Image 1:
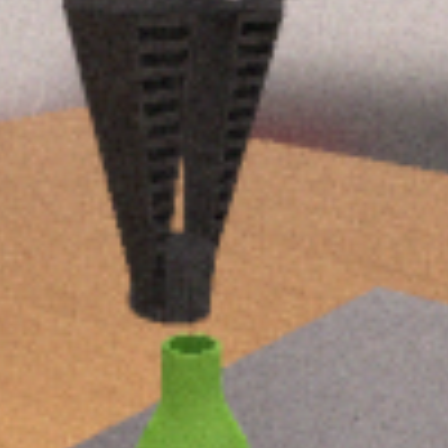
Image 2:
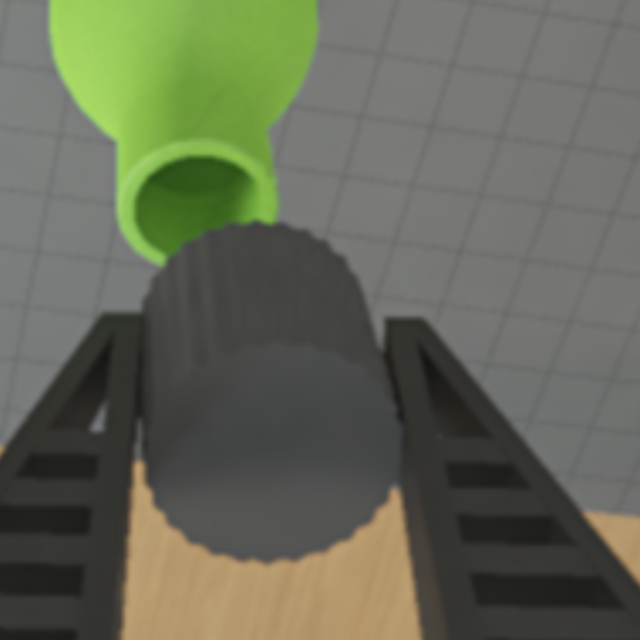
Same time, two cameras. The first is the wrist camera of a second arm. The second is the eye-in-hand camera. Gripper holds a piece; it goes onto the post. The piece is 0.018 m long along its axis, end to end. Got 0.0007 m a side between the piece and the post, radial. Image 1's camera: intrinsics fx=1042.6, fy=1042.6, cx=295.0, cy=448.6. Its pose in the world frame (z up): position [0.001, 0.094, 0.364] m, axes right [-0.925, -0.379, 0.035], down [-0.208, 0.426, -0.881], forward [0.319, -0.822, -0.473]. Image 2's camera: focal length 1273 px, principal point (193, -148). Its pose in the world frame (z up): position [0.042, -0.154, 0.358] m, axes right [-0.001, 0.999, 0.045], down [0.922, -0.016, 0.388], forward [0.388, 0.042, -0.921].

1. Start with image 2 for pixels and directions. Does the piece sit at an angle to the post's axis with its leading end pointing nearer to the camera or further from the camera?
Further
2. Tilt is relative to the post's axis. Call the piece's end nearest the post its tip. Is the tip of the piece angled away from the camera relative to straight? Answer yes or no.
yes
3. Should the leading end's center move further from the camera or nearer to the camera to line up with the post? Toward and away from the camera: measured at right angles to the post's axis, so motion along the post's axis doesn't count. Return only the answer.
Nearer
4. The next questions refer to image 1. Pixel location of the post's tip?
(191, 344)
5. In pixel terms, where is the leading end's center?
(168, 307)
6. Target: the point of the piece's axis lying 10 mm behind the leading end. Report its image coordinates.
(172, 273)
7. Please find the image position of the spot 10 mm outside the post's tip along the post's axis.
(191, 310)
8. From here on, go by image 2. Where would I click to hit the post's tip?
(198, 209)
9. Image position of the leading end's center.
(253, 320)
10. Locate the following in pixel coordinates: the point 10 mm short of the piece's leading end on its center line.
(263, 389)
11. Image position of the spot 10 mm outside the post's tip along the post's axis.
(203, 275)
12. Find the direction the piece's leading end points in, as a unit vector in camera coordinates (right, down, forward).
[-0.05, -0.26, 0.96]
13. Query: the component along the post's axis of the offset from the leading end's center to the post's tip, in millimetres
12 mm
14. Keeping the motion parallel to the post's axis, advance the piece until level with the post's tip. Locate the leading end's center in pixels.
(243, 241)
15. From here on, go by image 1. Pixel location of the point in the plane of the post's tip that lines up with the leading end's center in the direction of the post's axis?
(169, 347)
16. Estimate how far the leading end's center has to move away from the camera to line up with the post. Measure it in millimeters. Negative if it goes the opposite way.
2
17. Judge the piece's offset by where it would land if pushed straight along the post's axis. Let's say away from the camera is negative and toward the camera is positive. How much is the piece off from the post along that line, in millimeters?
+2 mm
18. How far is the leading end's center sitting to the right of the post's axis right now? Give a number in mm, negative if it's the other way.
-6
